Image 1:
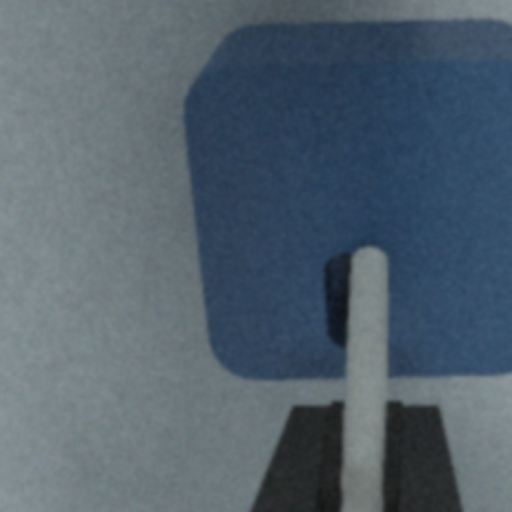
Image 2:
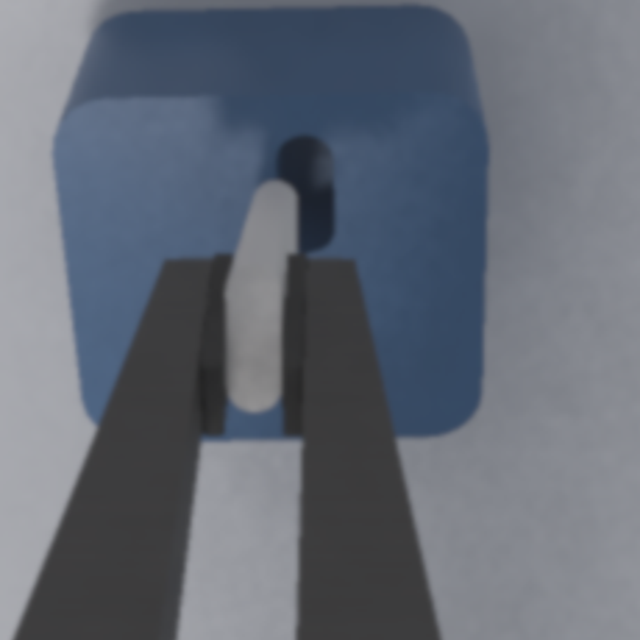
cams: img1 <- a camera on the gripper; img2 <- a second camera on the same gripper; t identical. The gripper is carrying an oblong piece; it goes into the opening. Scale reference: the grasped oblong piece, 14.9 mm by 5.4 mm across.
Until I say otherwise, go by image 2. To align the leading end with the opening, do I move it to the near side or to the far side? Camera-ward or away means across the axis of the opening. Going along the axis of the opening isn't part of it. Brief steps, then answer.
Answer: Image 2: leading end at (275, 239), opening at (305, 195)
Image 1: leading end at (370, 285), opening at (347, 301)
Let g be the gap along the axis, d the offset away from image 2's camera, and s the offset to the right in image 2
s ≈ -3.5 mm
In image 2 it looks 5.6 mm out along the axis: 0.47 g + 0.88 d + 0.02 s = 5.6
In image 1 it looks -3.0 mm out along the axis: 0.41 g - 0.91 d + 0.09 s = -3.0
Solving: g = 3.5 mm, d = 4.5 mm
Answer: near side

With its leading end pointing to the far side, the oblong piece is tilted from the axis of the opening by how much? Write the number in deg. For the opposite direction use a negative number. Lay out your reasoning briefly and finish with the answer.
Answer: If it were straight, the oblong piece would be seen about 30° from end-on
It's seen about 13° from end-on
Its tail end leans 30 - 13 = 17° to the near side, so its leading end points to the far side
Answer: 17

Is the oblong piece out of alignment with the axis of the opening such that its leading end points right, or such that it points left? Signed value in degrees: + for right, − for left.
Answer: 2

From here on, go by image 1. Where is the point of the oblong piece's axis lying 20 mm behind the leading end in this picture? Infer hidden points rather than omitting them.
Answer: (367, 375)

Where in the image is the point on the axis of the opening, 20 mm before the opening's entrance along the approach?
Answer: (340, 358)

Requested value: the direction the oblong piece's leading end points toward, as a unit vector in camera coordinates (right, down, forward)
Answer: [-0.01, -0.69, 0.73]

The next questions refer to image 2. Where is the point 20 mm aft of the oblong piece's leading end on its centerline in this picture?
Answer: (266, 279)

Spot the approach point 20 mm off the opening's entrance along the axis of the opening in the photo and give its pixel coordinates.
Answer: (303, 277)

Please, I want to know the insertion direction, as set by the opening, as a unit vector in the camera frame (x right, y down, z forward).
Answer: [0.00, -0.47, 0.88]

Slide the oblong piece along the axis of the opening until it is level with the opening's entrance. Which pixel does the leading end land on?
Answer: (276, 225)

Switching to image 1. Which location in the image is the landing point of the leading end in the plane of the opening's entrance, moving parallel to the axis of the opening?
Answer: (371, 276)

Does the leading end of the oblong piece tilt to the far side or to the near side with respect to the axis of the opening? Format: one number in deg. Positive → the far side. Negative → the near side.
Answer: -16
